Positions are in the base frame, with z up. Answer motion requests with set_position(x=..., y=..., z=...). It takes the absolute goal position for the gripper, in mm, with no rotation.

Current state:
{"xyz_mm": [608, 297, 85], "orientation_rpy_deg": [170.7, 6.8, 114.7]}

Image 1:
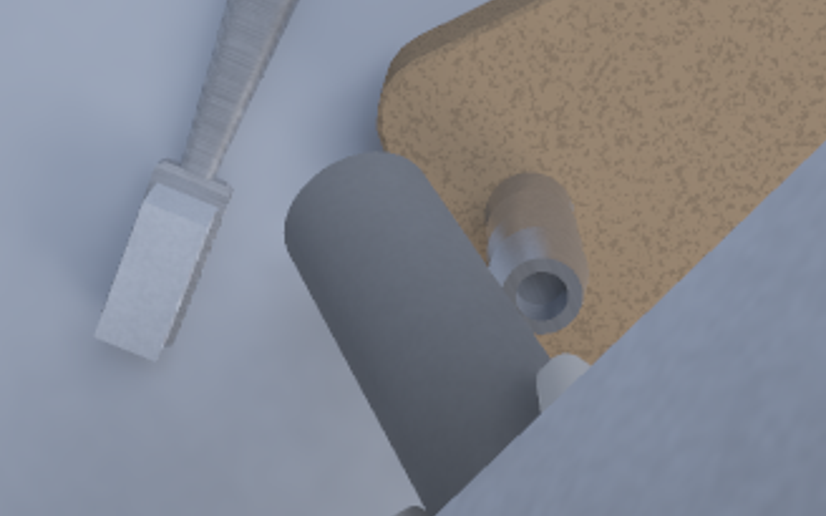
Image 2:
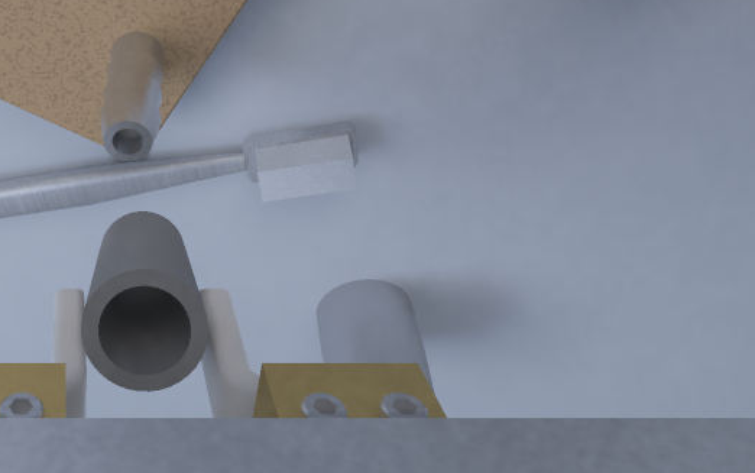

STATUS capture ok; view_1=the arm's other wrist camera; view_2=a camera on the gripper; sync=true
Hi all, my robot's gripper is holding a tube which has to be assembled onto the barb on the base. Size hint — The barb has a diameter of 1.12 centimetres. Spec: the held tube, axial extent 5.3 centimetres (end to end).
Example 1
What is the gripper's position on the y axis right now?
297
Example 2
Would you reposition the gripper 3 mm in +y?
set_position(x=608, y=300, z=85)
